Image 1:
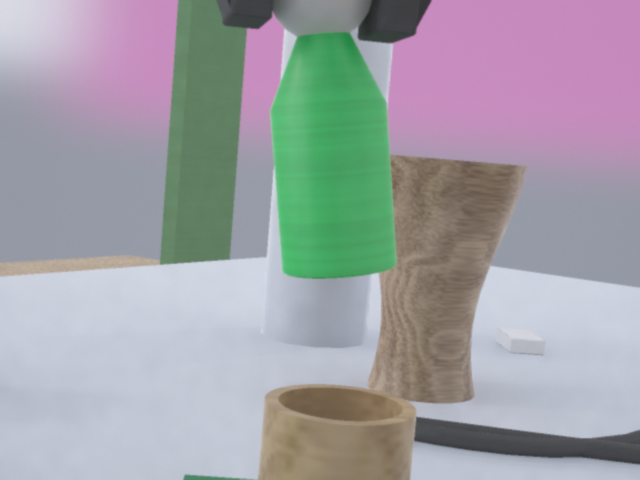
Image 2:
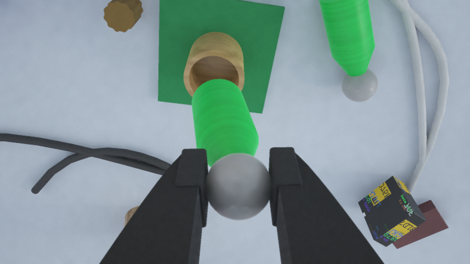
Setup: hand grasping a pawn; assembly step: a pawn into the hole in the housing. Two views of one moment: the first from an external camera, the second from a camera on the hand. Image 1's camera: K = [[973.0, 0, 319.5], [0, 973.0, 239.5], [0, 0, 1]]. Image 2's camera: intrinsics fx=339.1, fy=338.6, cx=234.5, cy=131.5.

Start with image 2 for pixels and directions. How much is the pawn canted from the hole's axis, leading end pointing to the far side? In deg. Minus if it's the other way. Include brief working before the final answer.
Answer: Leading end at (217, 102)
50 mm back along its center line: (233, 163)
If it were straight, that would be at (212, 165)
The difference has a component of 2.9 px to the near side
At about 2.03 px/mm, that's 2.9 / 2.03 = 1.4 mm
Its back end leans asin(1.4 / 50) = 2° that way, so its leading end points to the far side
Answer: 2
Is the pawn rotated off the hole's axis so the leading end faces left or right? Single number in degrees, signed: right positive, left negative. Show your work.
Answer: Leading end at (217, 102)
50 mm back along its center line: (233, 163)
If it were straight, that would be at (212, 165)
The difference has a component of 20.3 px right
At about 2.61 px/mm, that's 20.3 / 2.61 = 7.8 mm
Its back end leans asin(7.8 / 50) = 9° that way, so its leading end points left
Answer: -9
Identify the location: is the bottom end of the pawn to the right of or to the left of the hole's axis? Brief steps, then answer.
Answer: Leading end at (217, 102), hole at (214, 79)
Gap along the axis ≈ 32.0 mm
Pushed straight in, it lands at (219, 75)
Its miss has a component of 5.4 px right
Scale that way ≈ 1.72 px/mm
Offset = 5.4 / 1.72 = 3.1 mm
Answer: Right
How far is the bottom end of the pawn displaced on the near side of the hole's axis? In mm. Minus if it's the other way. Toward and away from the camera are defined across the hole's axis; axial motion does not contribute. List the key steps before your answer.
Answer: Image 2: leading end at (217, 102), hole at (214, 79)
Image 1: leading end at (339, 268), hole at (340, 403)
Let g be the gap along the axis, d the offset away from image 2's camera, and s the offset to the right in image 2
s ≈ 3.2 mm
In image 2 it looks 11.0 mm out along the axis: 0.43 g + 0.9 d - 0.02 s = 11.0
In image 1 it looks 30.1 mm out along the axis: 0.97 g + 0.25 d - 0.02 s = 30.1
Solving: g = 31.9 mm, d = -2.9 mm
Answer: 2.9
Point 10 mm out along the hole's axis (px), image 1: (344, 361)
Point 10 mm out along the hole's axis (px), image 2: (213, 87)
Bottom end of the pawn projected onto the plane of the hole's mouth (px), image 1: (327, 405)
